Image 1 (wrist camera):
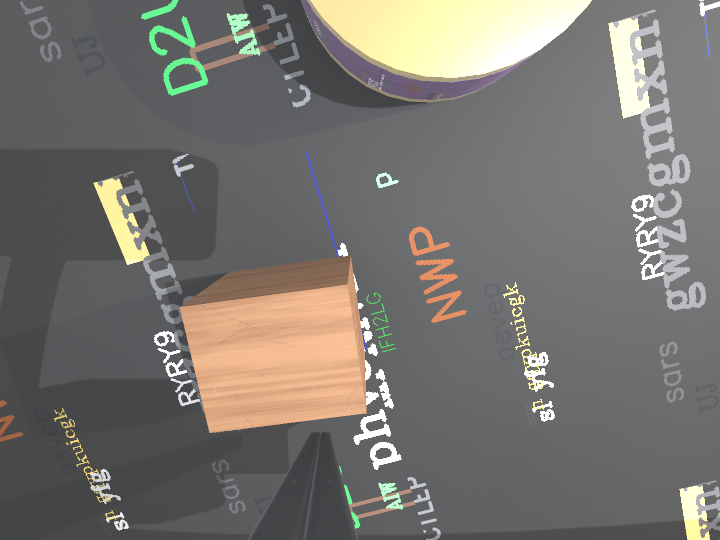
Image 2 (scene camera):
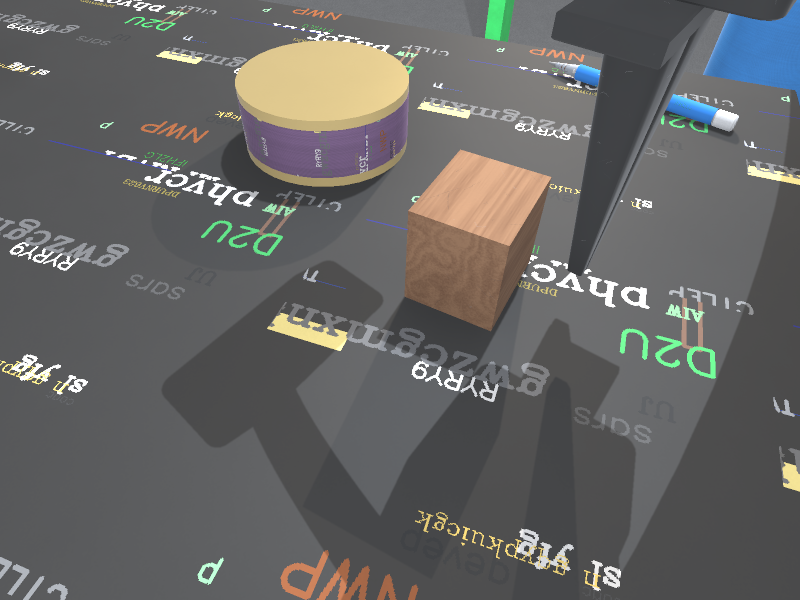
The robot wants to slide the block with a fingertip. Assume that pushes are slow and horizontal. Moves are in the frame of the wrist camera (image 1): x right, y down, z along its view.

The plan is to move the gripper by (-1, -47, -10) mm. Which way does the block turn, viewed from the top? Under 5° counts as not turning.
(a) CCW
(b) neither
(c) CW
a

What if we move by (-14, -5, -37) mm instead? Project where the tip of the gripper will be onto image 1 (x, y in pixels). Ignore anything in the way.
(253, 476)

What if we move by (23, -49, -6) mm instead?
(388, 295)
